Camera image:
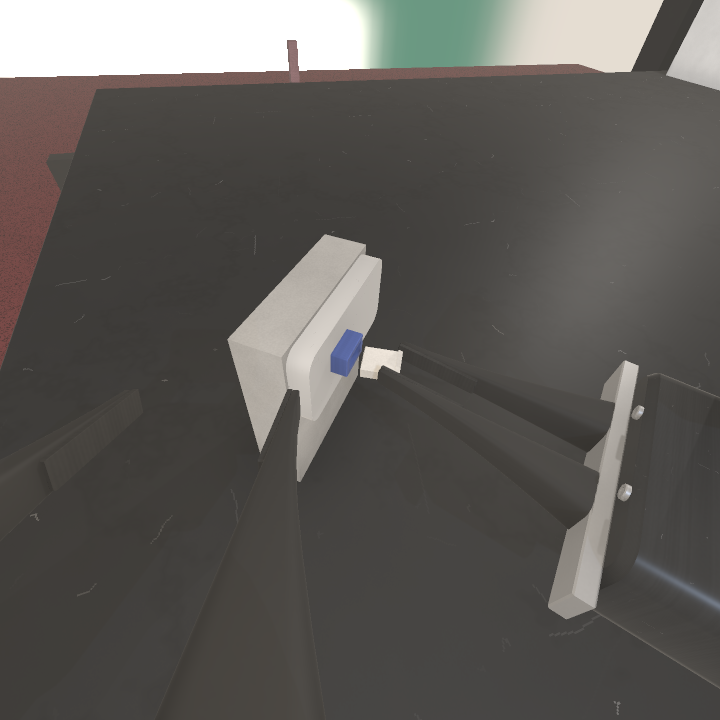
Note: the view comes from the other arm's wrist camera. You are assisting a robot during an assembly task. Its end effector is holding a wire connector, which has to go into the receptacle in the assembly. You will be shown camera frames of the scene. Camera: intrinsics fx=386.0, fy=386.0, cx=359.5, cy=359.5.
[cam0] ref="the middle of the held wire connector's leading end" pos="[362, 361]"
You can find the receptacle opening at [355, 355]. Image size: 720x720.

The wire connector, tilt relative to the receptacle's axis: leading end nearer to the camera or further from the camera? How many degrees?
Nearer, 6.8°
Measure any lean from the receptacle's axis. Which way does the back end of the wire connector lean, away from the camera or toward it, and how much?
Away from the camera, 6.8 degrees.
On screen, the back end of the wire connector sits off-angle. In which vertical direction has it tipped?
Up
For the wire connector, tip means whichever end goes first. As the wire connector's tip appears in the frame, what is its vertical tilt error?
Tip tilted down
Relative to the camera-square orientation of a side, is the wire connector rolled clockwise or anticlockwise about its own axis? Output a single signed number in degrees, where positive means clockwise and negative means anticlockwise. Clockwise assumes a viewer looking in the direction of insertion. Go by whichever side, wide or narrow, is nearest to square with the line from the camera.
+34.0
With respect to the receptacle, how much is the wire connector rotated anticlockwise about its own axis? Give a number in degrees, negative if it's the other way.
+8.6
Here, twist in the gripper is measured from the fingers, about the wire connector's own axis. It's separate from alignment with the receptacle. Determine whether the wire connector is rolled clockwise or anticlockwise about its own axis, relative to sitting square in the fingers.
Anticlockwise
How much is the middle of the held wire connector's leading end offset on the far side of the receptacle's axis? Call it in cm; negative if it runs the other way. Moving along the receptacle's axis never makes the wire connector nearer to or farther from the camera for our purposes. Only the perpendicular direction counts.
-0.04
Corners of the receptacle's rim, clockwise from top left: [361, 340], [360, 350], [349, 370], [349, 360]
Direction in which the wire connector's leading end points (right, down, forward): [-0.98, -0.15, 0.10]
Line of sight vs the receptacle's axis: 76.4°
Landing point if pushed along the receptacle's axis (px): [353, 358]
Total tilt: 11.2°
